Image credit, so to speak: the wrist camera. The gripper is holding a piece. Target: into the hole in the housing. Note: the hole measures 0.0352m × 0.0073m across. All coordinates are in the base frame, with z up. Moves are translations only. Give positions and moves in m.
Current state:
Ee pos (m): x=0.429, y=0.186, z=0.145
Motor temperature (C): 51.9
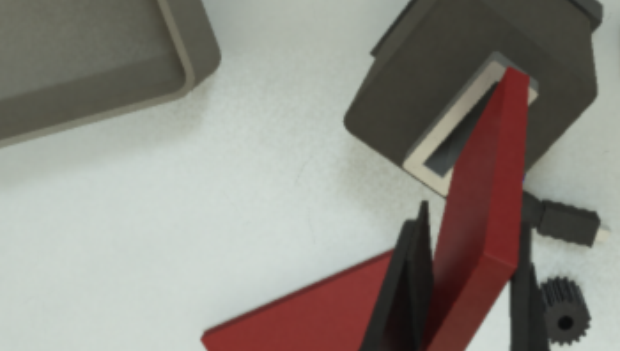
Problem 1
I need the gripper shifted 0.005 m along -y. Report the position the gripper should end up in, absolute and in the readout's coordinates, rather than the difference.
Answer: x=0.429, y=0.181, z=0.145
